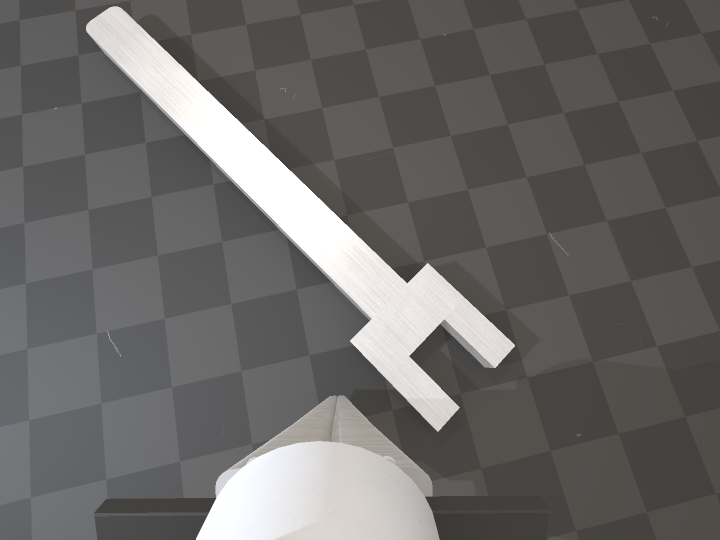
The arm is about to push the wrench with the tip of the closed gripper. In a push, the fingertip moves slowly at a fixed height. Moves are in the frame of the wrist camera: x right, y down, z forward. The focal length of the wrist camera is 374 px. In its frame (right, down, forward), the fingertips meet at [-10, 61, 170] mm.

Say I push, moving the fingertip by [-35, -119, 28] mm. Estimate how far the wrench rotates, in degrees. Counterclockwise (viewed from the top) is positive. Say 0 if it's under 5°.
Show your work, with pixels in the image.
The push goes from [337, 403] to [274, 159].
In the image, it goes mostly up.
The center of mass is at [285, 201].
The push's line passes through the center of mass.
Pushing up, through the center of mass, slides it with almost no turn.
Answer: 0

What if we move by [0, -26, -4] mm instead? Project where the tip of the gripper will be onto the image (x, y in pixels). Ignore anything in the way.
[337, 347]

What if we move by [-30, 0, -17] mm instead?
[262, 418]

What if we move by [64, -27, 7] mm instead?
[472, 340]

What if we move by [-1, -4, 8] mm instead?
[336, 389]
